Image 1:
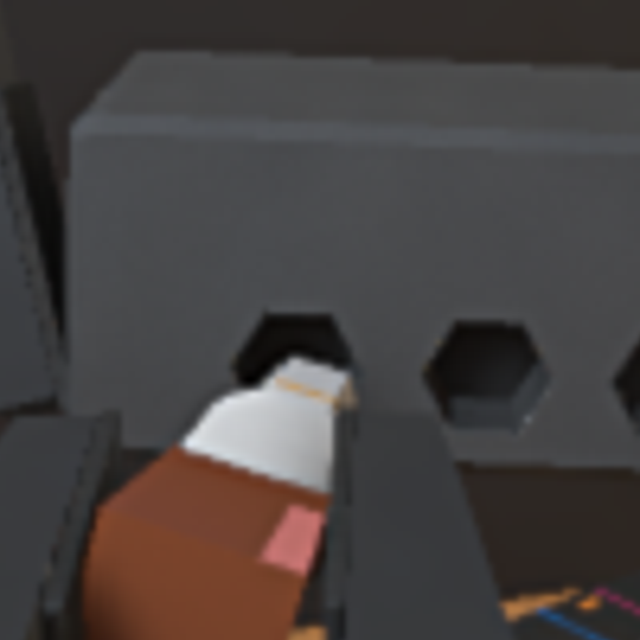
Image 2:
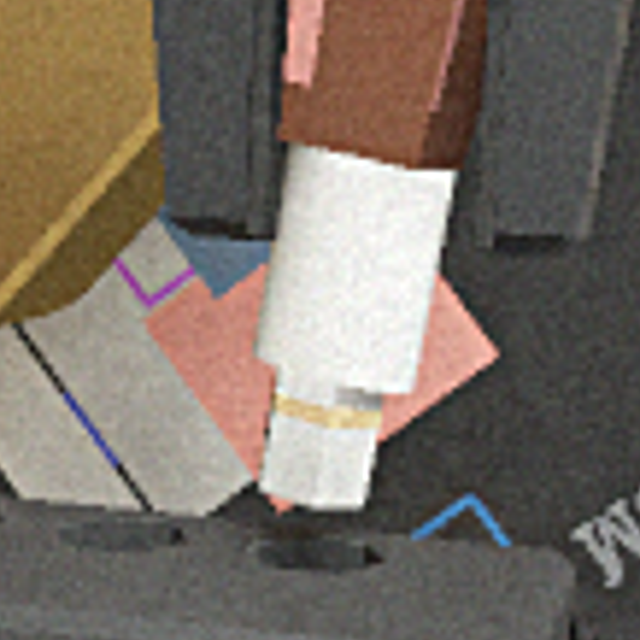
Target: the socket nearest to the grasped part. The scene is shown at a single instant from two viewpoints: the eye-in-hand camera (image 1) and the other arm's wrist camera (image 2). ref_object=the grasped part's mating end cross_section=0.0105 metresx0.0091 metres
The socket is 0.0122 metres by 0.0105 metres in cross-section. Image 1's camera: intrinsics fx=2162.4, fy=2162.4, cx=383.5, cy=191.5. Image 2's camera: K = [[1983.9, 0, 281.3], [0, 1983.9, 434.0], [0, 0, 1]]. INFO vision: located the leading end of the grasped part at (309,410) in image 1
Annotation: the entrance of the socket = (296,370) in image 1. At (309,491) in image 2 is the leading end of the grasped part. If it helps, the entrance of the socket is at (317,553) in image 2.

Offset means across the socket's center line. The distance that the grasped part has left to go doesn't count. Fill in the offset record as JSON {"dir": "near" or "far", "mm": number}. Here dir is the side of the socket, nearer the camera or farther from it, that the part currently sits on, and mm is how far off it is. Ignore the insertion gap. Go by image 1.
{"dir": "far", "mm": 2.1}

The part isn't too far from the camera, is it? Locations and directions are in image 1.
Yes, it is.

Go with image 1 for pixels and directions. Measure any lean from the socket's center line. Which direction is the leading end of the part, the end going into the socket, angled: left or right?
right

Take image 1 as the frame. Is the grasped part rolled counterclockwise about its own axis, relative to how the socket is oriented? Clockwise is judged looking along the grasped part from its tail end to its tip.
No
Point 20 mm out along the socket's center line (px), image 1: (284,438)
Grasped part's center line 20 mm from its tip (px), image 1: (262,485)
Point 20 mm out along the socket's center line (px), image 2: (325,323)
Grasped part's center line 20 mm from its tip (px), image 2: (351,266)
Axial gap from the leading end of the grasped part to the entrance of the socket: 4.8 mm
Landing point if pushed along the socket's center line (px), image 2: (307,544)
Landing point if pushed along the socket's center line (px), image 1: (311,395)

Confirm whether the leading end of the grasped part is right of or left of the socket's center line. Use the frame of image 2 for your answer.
Left

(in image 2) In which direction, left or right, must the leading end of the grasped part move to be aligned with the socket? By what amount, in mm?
Right, 0.9 mm
